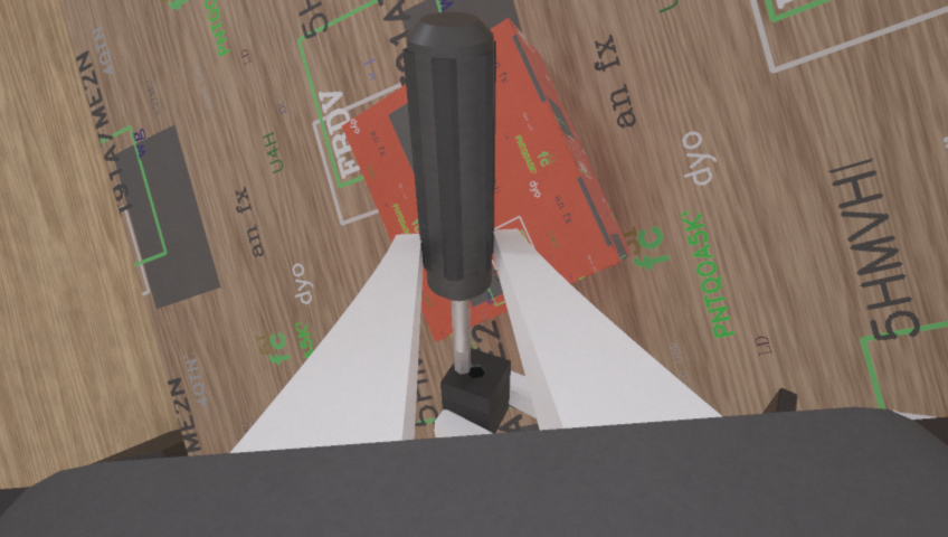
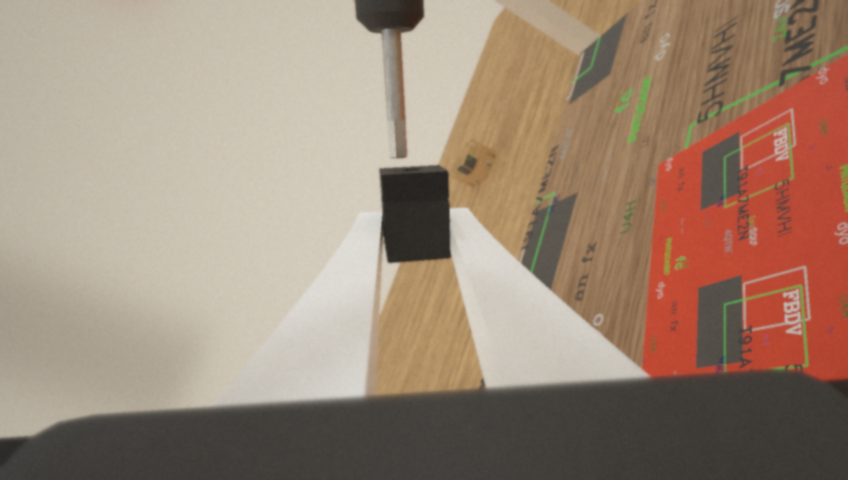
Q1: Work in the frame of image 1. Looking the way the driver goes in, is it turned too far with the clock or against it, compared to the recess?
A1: Against it

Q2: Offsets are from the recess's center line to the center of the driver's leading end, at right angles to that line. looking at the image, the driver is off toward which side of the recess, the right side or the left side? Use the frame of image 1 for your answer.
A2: the left side

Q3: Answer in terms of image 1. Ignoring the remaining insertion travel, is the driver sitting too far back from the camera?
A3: No.

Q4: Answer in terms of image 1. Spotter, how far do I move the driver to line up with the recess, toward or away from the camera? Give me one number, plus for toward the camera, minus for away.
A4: -1.5 mm

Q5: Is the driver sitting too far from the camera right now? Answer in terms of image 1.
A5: No
